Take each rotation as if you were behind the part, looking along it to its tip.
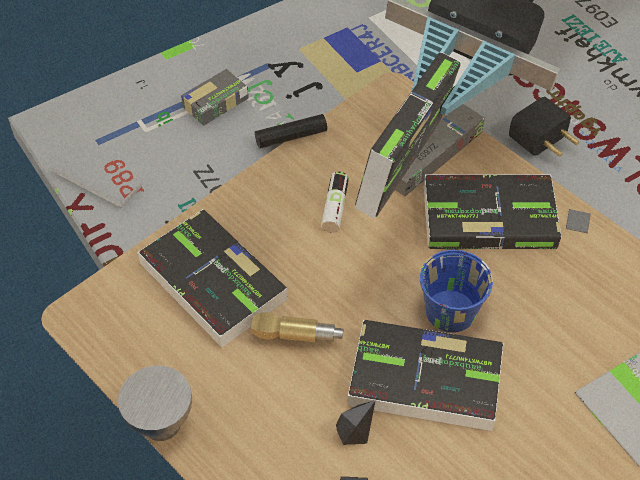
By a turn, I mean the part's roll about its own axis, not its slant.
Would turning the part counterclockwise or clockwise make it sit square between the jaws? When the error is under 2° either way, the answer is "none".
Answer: clockwise

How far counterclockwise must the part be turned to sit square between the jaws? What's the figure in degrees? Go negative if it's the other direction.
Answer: -4
